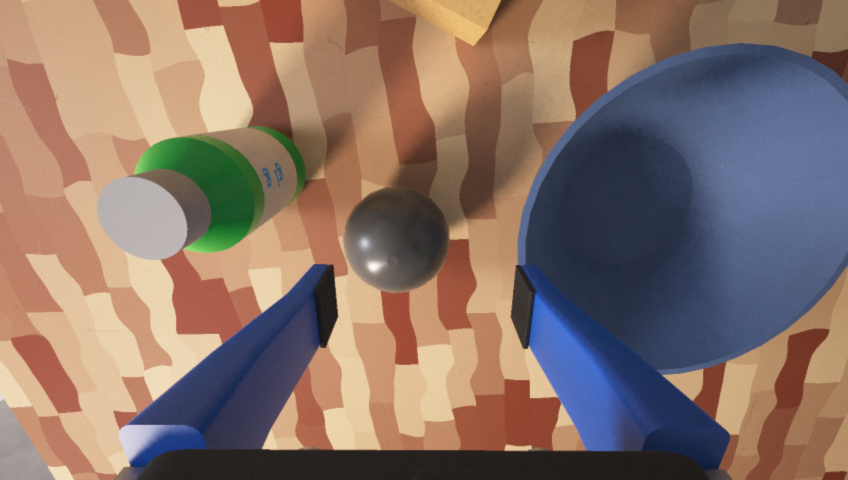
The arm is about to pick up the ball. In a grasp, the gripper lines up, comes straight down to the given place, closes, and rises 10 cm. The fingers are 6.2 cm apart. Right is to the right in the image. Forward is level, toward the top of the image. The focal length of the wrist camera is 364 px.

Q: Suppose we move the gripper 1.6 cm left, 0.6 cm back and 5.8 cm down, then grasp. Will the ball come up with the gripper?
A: Yes.
